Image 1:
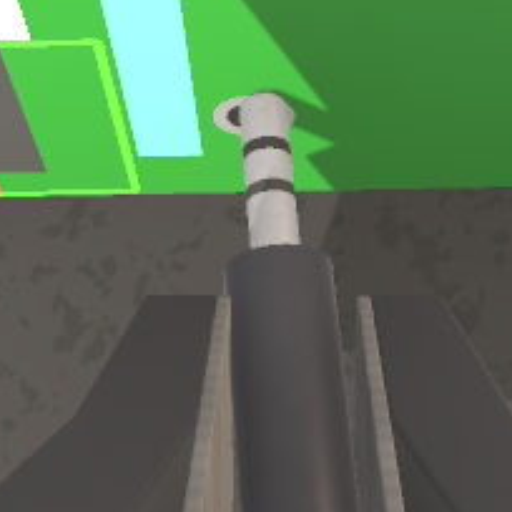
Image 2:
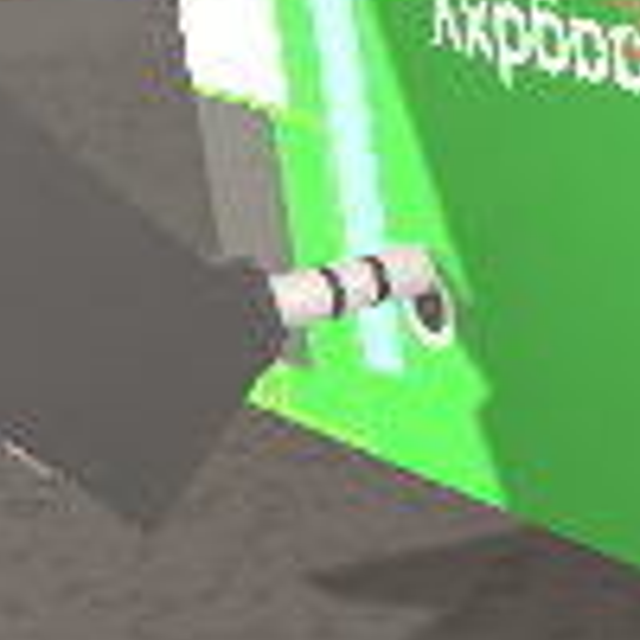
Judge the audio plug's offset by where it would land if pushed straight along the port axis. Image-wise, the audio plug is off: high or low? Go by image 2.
High

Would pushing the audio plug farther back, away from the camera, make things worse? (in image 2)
No

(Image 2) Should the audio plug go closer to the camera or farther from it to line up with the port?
Farther

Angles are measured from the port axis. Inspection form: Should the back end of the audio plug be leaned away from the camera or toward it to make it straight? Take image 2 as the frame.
The back end should be leaned 5° away from the camera.
